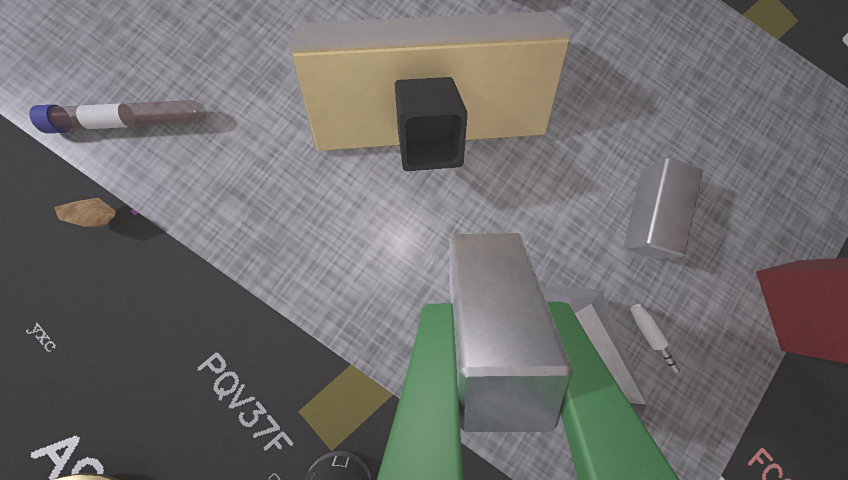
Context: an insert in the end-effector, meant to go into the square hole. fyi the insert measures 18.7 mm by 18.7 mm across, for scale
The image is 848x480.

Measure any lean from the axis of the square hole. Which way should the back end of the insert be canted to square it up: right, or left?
It should be canted right.

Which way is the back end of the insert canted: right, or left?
It's canted left.

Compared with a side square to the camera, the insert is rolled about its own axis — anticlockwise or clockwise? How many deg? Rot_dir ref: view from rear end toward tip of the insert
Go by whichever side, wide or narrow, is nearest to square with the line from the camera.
12 deg clockwise

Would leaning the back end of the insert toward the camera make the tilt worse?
Yes

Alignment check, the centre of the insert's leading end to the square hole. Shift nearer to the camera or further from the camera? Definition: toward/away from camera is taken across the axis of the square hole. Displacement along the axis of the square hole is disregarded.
Nearer

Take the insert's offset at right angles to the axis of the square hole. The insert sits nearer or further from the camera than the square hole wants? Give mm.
Further, 4 mm.

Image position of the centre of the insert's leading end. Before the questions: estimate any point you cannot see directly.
[483, 260]

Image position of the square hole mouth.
[433, 142]

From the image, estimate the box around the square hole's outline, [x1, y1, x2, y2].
[404, 114, 462, 167]

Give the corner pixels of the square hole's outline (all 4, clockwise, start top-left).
[404, 117], [462, 114], [459, 163], [407, 167]

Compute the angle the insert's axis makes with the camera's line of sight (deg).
37

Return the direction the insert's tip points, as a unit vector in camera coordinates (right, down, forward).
[0.02, -0.54, 0.84]

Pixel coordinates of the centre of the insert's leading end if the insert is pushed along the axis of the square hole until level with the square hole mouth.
[448, 146]
